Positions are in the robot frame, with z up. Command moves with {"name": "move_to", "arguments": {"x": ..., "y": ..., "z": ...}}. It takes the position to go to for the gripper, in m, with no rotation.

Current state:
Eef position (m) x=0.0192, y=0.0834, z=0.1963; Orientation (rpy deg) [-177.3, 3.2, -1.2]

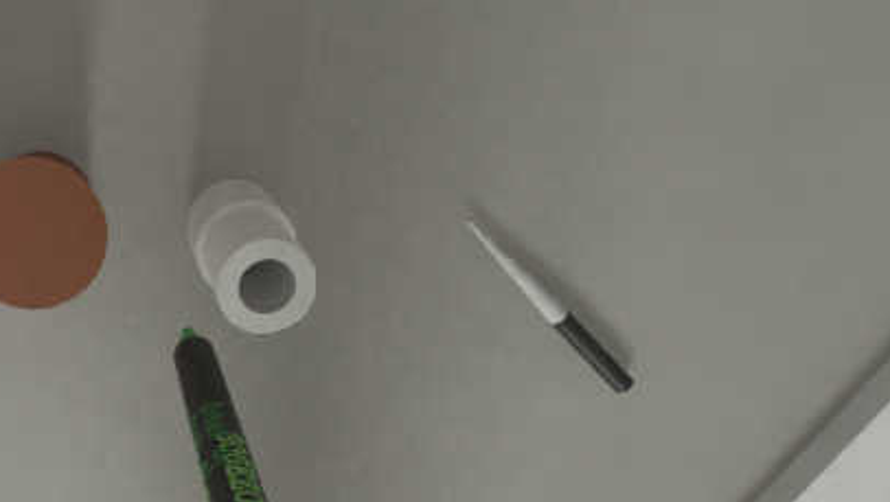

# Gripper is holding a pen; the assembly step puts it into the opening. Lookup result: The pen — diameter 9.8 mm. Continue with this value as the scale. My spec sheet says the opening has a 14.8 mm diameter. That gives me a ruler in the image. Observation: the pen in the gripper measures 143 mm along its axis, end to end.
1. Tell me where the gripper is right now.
x=0.0192, y=0.0834, z=0.1963
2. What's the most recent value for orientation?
[-177.3, 3.2, -1.2]
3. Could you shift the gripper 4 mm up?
{"name": "move_to", "arguments": {"x": 0.0192, "y": 0.0834, "z": 0.2003}}
